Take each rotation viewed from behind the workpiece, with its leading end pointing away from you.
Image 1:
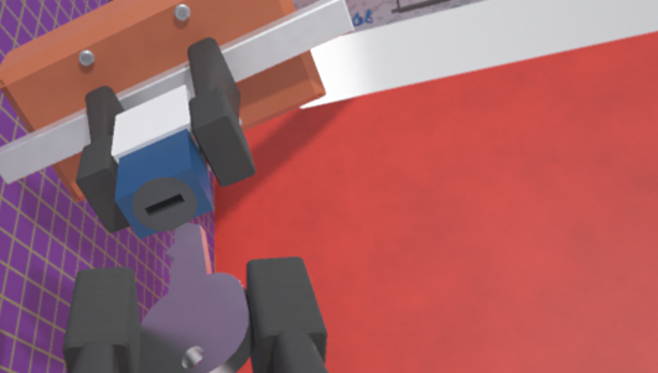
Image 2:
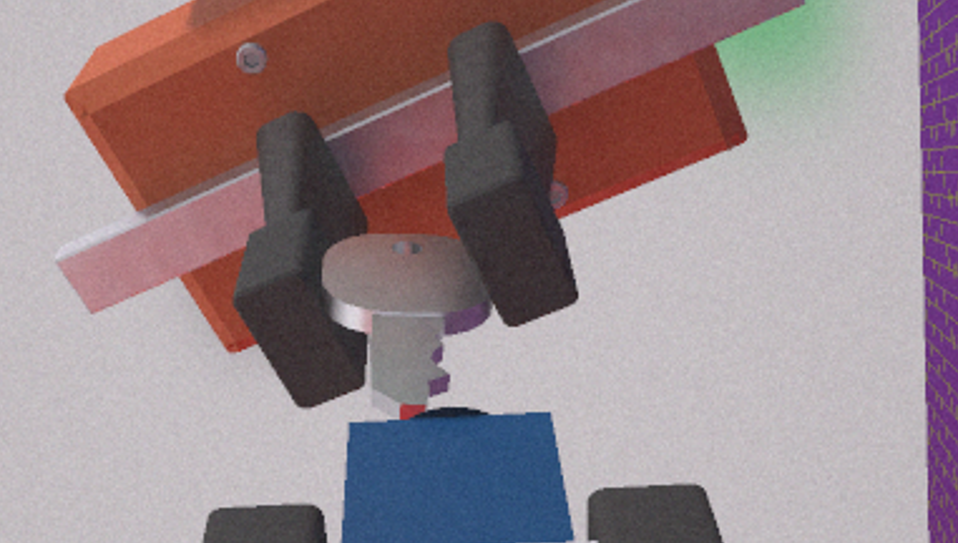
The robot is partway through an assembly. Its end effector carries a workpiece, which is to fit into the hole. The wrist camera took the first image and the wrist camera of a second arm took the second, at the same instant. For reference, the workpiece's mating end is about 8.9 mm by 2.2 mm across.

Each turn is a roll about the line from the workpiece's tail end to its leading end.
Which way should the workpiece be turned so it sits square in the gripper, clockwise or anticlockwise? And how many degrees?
28.0° clockwise

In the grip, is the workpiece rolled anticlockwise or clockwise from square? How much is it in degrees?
28.0° anticlockwise
